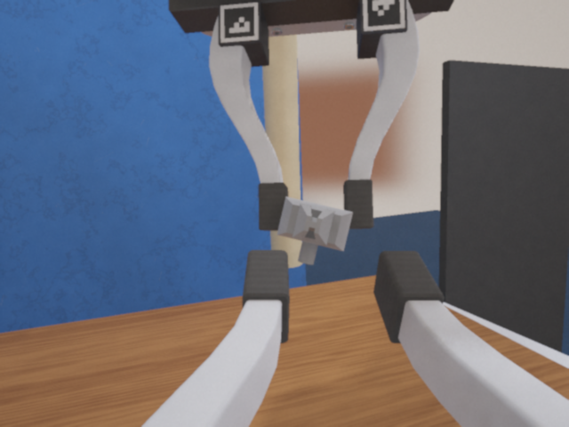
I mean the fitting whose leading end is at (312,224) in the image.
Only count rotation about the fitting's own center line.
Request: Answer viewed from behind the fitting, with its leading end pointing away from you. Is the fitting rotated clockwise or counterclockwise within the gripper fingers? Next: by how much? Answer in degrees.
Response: counterclockwise, 15 degrees
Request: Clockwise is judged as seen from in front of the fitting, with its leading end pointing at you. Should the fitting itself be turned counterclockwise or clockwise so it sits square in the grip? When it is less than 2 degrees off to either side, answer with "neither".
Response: counterclockwise
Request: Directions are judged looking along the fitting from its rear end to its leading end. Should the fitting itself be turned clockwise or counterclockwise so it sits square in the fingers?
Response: clockwise
